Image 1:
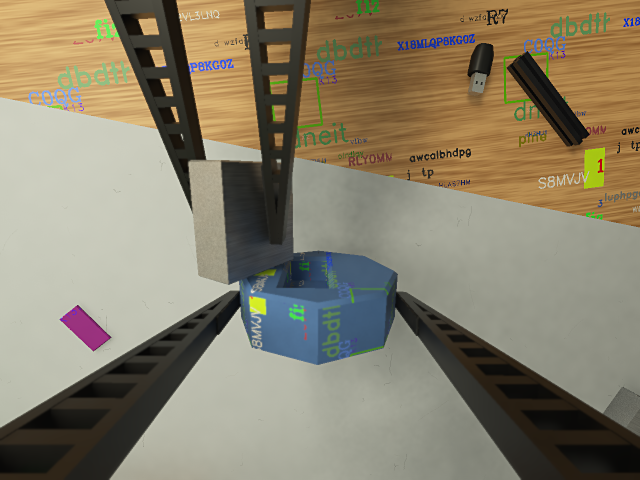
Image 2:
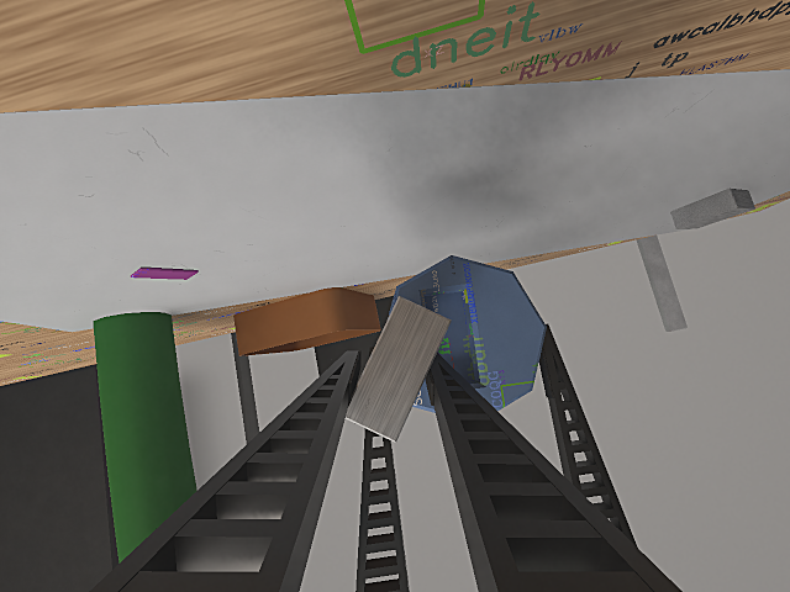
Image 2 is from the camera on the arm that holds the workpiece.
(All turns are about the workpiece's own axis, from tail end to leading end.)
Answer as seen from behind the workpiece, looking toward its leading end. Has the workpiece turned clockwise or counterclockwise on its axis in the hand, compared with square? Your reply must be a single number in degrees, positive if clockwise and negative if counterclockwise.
25
